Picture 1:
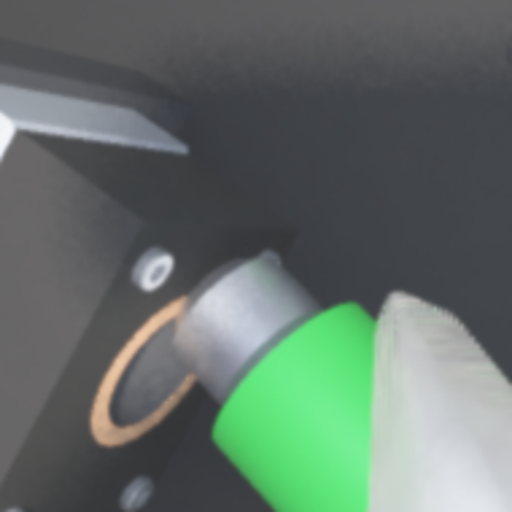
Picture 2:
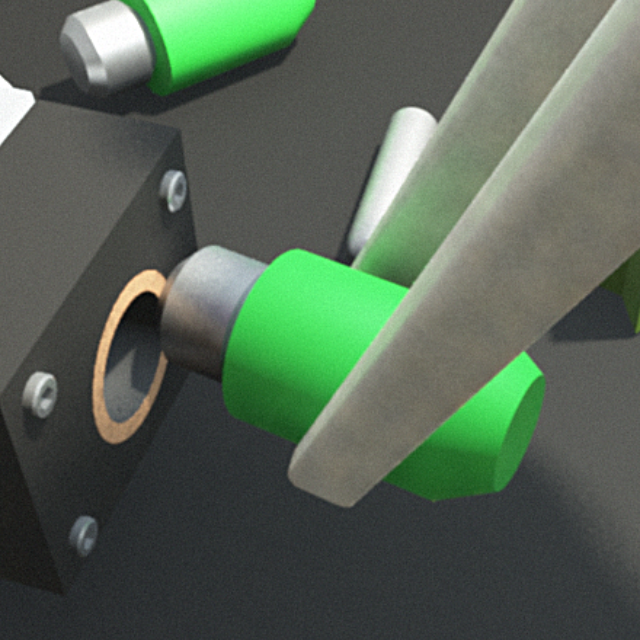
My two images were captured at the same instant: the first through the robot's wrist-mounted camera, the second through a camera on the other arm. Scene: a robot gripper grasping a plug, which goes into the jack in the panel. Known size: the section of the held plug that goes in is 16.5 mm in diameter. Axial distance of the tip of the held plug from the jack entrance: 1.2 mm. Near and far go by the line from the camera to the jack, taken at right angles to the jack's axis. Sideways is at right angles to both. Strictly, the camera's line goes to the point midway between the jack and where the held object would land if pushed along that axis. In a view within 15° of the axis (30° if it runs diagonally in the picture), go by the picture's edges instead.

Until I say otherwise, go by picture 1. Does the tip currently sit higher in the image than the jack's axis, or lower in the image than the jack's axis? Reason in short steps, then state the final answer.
Tip at (213, 293), jack at (159, 369)
Gap along the axis ≈ 1.2 mm
Pushed straight in, it lands at (206, 288)
Its miss has a component of 92.8 px up in the image
Scale that way ≈ 8.33 px/mm
Offset = 92.8 / 8.33 = 11.1 mm
Answer: higher
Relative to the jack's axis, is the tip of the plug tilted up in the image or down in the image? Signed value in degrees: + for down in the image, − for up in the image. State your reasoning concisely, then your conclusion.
Tip at (213, 293)
20 mm back along its center line: (323, 411)
If it were straight, that would be at (341, 387)
The difference has a component of 29.7 px down in the image
At about 8.71 px/mm, that's 29.7 / 8.71 = 3.4 mm
Its tail end leans asin(3.4 / 20) = 10° that way, so its tip points up in the image
Answer: -10
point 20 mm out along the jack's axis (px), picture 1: (282, 464)
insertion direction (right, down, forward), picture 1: [-0.78, -0.52, 0.35]
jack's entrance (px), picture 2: (134, 357)
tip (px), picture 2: (181, 299)
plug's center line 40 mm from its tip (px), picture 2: (454, 407)
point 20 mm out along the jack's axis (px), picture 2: (283, 393)
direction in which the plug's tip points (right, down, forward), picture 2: [-0.88, -0.35, 0.31]
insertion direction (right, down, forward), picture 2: [-0.95, -0.23, 0.20]
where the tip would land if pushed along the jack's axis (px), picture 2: (172, 297)
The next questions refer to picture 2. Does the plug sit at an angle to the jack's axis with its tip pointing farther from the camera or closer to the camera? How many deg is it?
farther, 7°
